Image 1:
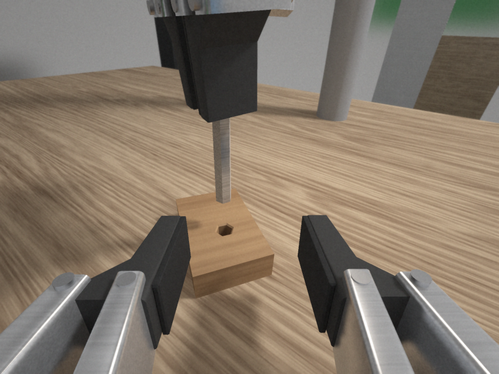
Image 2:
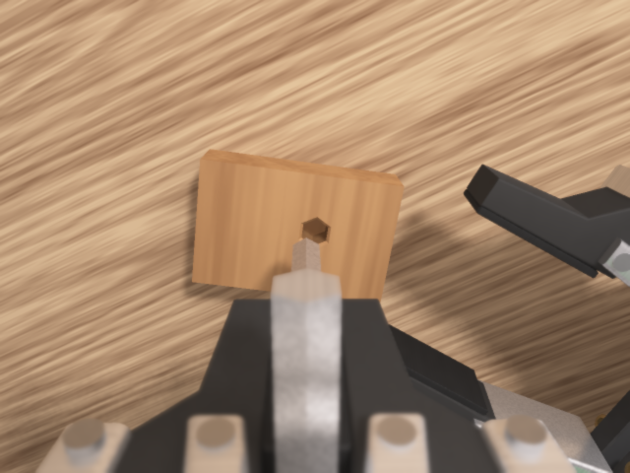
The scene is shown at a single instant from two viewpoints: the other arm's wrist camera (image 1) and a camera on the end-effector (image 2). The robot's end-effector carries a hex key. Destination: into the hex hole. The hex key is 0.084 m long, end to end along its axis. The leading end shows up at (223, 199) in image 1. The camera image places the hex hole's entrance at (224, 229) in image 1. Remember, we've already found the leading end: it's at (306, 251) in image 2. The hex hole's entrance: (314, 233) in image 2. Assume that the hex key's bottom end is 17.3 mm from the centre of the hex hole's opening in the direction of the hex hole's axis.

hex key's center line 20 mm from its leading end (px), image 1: (222, 164)
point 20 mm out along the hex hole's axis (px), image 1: (223, 198)
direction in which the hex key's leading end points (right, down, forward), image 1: [-0.03, 0.84, 0.54]
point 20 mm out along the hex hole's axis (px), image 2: (316, 259)
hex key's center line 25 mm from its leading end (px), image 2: (306, 292)
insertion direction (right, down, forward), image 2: [-0.02, -0.34, 0.94]
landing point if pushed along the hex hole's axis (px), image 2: (306, 229)
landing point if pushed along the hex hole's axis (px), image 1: (224, 225)
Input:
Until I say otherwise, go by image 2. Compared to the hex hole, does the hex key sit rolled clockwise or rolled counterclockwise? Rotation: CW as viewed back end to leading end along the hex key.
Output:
counterclockwise
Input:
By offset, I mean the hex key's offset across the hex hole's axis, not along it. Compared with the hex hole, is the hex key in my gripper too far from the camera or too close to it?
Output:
It's too close to the camera.
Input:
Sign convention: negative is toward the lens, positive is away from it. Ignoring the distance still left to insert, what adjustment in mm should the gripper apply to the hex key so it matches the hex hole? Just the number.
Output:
1.3
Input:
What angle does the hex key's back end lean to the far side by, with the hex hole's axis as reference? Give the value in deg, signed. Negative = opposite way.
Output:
0
